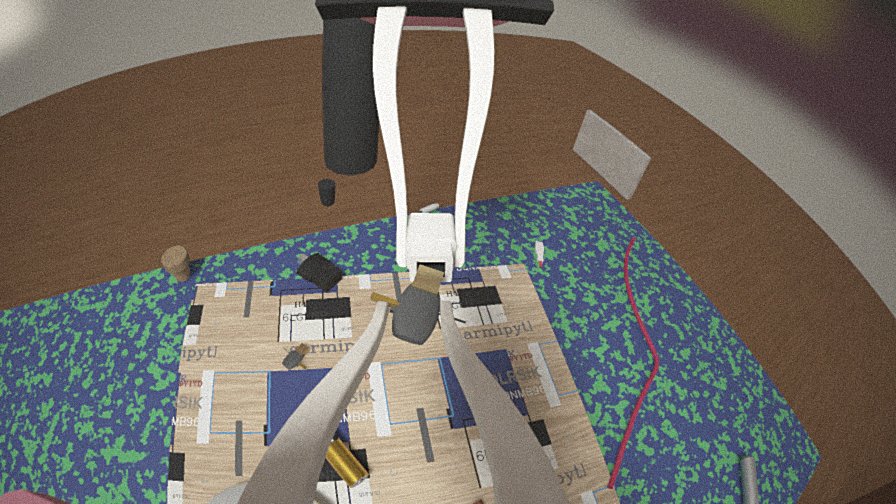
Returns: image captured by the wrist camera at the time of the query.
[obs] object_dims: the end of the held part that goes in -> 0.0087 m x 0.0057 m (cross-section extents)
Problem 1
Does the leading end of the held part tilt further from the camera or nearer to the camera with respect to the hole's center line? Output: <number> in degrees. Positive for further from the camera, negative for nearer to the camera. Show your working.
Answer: Leading end at (430, 273)
20 mm back along its center line: (414, 320)
If it were straight, that would be at (430, 317)
The difference has a component of 4.8 px further from the camera
At about 2.14 px/mm, that's 4.8 / 2.14 = 2.2 mm
Its back end leans asin(2.2 / 20) = 6° that way, so its leading end points nearer to the camera
So: -6

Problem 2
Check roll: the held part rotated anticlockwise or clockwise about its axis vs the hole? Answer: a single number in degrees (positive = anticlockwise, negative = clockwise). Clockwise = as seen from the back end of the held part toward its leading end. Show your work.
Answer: Across its leading end, its midline runs from (418, 269) to (441, 277)
Matched to the hole, that would run from (418, 270) to (442, 275)
So it's rolled about 11° clockwise
So: -11

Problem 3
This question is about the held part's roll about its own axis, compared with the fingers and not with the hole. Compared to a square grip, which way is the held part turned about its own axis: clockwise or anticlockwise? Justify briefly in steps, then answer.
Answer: Across its leading end, its midline runs from (418, 269) to (441, 277)
Square in the fingers, that would run from (418, 270) to (442, 275)
So it's rolled about 10° clockwise
So: clockwise

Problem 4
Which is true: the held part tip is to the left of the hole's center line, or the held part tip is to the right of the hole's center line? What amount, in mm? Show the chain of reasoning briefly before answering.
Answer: Leading end at (430, 273), hole at (430, 269)
Gap along the axis ≈ 1.5 mm
Pushed straight in, it lands at (430, 270)
Its miss has a component of 0.6 px to the left
Scale that way ≈ 2.9 px/mm
Offset = 0.6 / 2.9 = 0.2 mm
So: 0.2 mm left

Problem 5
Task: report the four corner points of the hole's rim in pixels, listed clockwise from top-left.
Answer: (416, 261), (445, 261), (444, 276), (416, 276)

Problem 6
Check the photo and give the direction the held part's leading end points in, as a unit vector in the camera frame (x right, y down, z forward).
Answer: [0.23, -0.70, 0.68]
